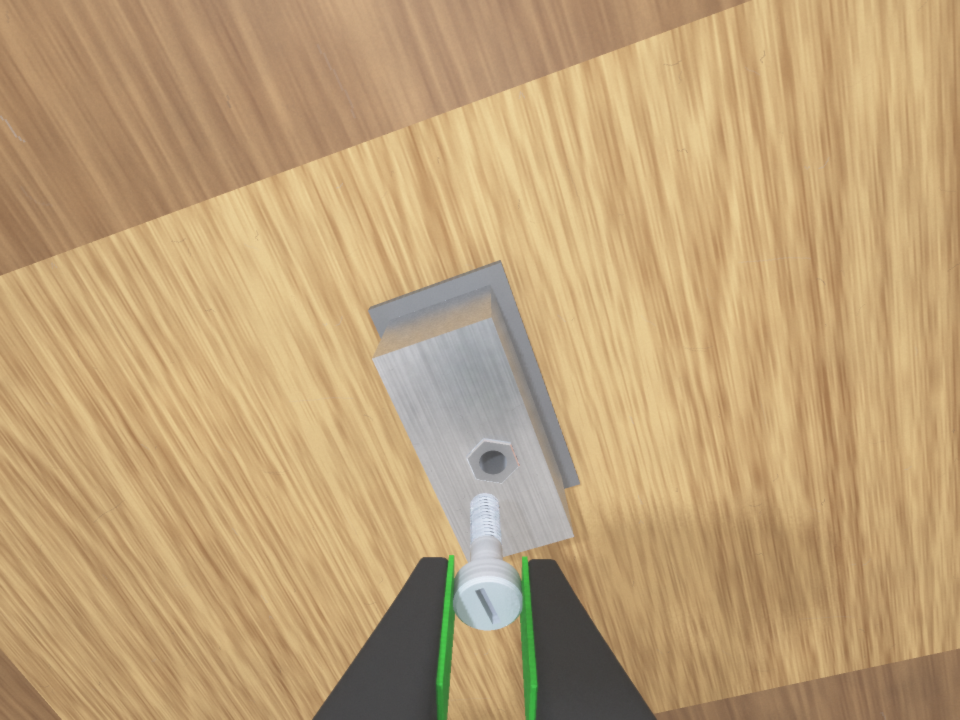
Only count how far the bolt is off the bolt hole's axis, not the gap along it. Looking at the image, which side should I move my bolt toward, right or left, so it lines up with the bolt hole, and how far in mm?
Right, 2.5 mm
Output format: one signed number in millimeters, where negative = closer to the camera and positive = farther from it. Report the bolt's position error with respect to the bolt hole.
-0.7
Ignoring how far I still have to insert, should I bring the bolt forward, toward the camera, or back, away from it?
I should bring it back.
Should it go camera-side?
No.
